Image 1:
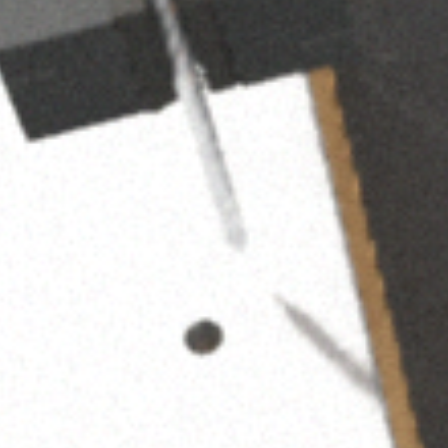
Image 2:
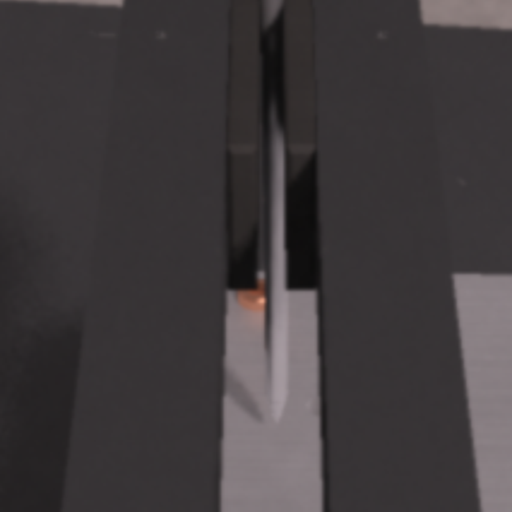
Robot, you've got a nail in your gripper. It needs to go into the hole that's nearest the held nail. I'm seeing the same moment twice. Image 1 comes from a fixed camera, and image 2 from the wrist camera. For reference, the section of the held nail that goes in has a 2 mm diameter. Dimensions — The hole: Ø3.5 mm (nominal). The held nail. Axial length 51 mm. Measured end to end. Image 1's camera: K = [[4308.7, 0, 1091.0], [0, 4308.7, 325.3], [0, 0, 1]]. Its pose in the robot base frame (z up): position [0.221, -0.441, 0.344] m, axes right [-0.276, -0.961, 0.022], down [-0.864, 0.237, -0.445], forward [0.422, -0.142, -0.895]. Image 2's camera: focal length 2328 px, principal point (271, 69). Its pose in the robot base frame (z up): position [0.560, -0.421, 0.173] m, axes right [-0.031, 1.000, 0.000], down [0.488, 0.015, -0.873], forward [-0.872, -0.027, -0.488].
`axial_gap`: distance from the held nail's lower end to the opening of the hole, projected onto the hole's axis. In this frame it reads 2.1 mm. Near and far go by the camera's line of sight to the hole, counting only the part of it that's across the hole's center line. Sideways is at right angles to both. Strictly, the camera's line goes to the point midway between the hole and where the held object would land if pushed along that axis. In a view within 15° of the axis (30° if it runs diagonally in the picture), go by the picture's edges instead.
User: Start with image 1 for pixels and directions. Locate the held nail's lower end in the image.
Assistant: (242, 255)

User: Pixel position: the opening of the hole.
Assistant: (203, 337)

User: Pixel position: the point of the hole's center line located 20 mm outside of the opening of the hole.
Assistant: (160, 219)

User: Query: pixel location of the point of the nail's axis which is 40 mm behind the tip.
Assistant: (165, 9)

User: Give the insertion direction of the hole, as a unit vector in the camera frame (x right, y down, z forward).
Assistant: [-0.02, 0.44, 0.90]

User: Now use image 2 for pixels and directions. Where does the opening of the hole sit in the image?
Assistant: (325, 406)

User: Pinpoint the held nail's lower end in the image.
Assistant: (277, 421)

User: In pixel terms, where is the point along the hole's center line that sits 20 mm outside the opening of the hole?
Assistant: (327, 228)

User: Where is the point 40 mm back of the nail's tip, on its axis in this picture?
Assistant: (271, 33)

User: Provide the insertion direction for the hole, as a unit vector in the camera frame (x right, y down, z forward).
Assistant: [0.00, 0.87, 0.49]

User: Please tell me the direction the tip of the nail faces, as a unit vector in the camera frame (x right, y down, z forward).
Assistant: [0.01, 0.89, 0.46]

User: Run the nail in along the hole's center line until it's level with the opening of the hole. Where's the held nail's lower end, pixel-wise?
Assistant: (277, 439)

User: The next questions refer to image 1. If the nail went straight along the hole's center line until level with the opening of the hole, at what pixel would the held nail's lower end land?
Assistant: (246, 267)

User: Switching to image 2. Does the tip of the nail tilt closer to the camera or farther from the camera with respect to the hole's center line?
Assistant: closer

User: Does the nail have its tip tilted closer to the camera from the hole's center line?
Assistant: yes

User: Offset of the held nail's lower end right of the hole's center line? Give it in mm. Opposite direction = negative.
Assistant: -4.5

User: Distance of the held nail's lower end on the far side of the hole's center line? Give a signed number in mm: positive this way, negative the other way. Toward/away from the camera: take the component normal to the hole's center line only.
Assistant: -5.1
